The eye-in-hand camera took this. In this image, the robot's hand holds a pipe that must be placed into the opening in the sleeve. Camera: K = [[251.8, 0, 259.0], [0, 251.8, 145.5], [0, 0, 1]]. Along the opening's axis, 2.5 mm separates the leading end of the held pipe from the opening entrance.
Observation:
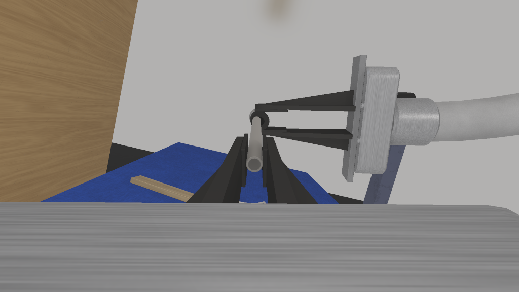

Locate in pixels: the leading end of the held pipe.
(256, 120)
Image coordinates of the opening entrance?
(260, 121)
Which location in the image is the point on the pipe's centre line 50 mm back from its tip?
(256, 131)
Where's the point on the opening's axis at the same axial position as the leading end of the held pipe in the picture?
(260, 121)
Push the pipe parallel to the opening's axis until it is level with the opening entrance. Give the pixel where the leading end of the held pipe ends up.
(256, 120)
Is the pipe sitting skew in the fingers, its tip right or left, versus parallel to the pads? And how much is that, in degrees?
0°
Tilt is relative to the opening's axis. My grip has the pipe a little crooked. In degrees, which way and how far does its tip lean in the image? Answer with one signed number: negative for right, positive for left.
-5°
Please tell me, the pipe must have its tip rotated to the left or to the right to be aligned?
To the left.
